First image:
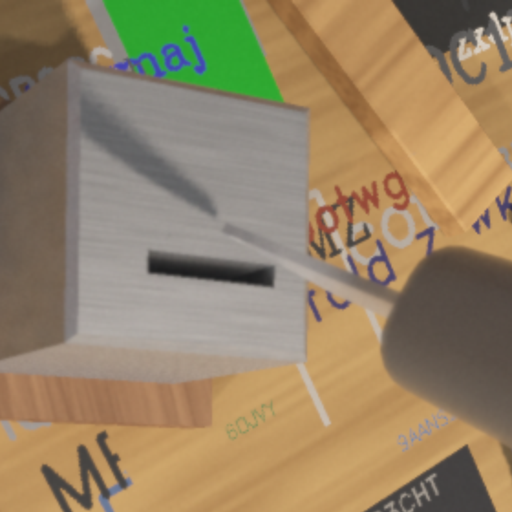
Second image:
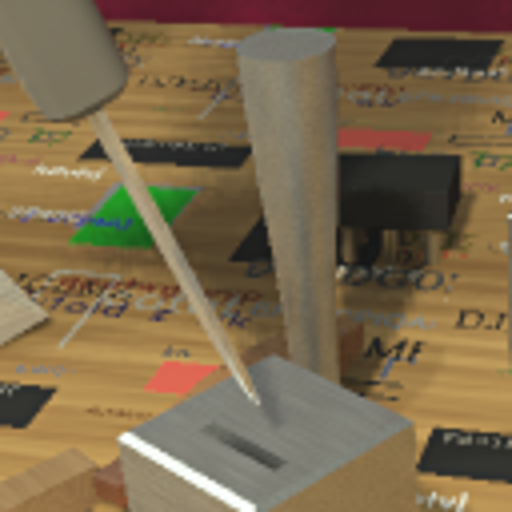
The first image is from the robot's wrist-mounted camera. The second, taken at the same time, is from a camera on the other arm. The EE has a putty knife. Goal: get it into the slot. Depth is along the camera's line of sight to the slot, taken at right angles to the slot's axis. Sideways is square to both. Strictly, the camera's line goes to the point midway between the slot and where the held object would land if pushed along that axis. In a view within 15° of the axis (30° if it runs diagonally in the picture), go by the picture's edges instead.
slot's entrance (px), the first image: (213, 269)
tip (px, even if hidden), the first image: (261, 250)
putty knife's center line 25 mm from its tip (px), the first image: (329, 280)
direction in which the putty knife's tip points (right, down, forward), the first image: [-0.43, -0.30, 0.85]
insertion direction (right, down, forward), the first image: [-0.57, 0.00, 0.82]
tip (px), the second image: (248, 391)
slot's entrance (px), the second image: (243, 445)
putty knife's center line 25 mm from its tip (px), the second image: (187, 282)
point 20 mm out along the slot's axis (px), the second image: (231, 348)
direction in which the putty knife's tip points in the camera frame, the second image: [0.37, 0.73, 0.58]
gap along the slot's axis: 11.4 mm
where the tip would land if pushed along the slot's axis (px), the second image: (254, 446)
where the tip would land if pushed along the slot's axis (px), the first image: (224, 262)

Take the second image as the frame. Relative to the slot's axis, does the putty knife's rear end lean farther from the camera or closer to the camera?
closer

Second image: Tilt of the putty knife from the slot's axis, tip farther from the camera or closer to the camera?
farther

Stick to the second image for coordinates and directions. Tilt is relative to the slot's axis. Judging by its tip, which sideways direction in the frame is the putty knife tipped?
Right

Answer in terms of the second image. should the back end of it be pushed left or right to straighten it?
right

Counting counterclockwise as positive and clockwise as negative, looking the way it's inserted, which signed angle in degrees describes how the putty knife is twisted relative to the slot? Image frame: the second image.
-20.9°

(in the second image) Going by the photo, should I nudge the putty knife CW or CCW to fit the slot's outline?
Nudge it 20.9° CCW.

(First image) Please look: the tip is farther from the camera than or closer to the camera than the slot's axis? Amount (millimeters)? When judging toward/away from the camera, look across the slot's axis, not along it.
2.0 mm farther

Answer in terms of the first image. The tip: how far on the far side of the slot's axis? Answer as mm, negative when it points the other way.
2.0
